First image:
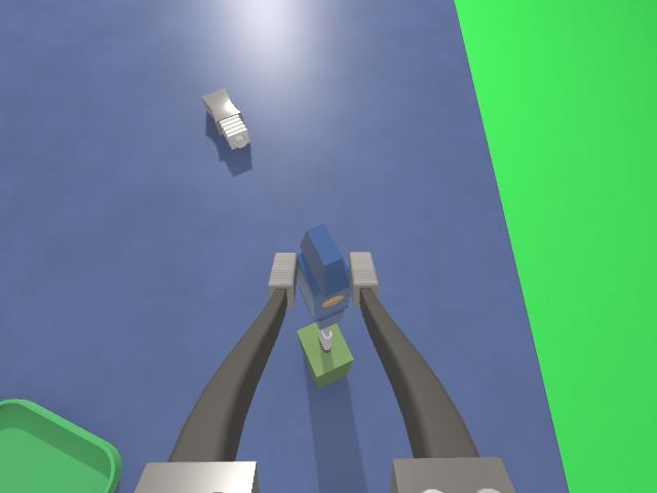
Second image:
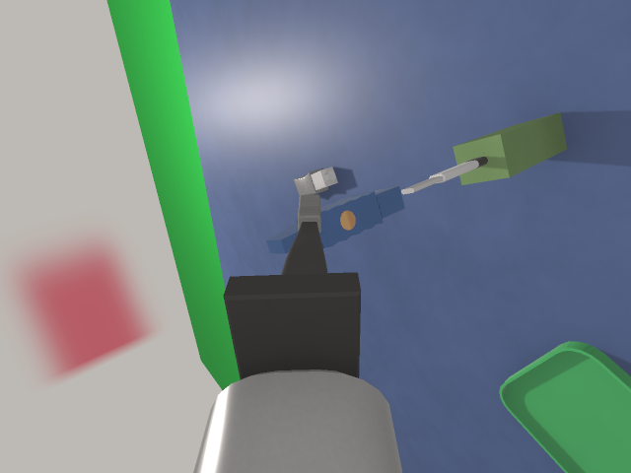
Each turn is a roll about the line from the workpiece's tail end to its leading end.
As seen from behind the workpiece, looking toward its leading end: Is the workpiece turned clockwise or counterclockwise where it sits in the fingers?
Counterclockwise
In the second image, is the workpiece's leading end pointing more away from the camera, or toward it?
Away
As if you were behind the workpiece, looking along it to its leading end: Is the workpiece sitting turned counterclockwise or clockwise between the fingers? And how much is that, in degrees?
Counterclockwise, 24°
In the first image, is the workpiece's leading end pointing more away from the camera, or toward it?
Away
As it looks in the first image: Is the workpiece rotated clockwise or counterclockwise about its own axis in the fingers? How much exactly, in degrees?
Counterclockwise, 24°
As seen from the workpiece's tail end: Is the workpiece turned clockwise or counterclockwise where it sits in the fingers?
Counterclockwise
